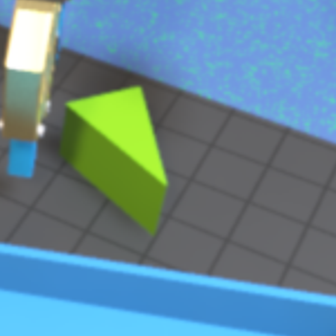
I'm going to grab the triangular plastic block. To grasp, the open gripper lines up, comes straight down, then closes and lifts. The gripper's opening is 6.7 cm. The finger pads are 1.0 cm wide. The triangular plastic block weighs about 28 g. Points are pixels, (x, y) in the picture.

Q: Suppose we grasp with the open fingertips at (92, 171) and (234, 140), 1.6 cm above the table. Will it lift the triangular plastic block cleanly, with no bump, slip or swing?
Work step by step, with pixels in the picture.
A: Way in: clear.
The fingers overlap it by 1.4 cm from their tips.
Width at the pads: 1.8 cm
Once gripped, the pads press on it about 15° from head-on.
Weight: about 28 g
Center of mass: (118, 149), 1.0 cm horizontally from the middle of where it's gripped
The pads can hold that.
Answer: Yes
